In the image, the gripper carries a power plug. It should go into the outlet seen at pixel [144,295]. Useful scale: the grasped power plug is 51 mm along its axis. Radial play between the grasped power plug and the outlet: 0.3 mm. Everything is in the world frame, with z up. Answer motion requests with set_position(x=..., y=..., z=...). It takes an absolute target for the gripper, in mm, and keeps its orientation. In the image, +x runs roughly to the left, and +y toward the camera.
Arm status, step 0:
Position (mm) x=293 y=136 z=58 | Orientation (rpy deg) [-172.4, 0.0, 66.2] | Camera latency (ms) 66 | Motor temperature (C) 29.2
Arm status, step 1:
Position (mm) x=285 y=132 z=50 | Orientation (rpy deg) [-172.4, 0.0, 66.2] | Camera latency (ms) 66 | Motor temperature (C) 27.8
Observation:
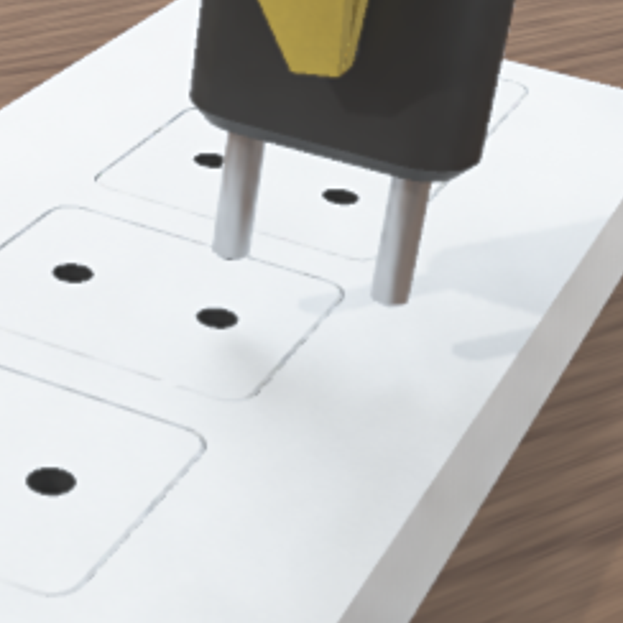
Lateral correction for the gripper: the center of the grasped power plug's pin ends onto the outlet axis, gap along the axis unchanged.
set_position(x=303, y=123, z=50)
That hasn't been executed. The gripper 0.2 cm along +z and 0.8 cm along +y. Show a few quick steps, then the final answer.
Now at x=285 y=132 z=50
Move by x=0 y=8 z=2
x: 285 + 0 = 285
y: 132 + 8 = 140
z: 50 + 2 = 52
Answer: set_position(x=285, y=140, z=52)
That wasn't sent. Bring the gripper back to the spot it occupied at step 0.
set_position(x=293, y=136, z=58)
